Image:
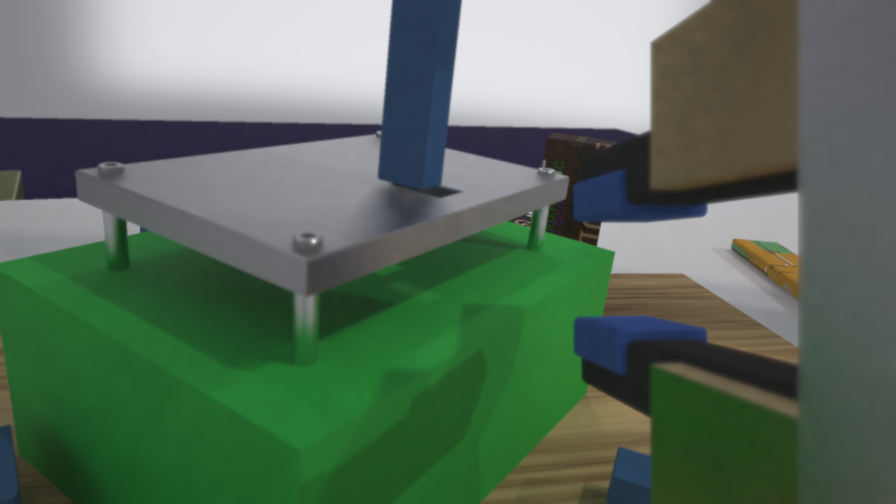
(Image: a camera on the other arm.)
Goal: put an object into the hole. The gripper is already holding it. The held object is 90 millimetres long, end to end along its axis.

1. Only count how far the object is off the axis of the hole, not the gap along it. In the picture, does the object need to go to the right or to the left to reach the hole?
It needs to go to the right.
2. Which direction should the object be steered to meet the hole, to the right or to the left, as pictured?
It should be steered to the right.
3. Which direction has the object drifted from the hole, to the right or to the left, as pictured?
It has drifted to the left.
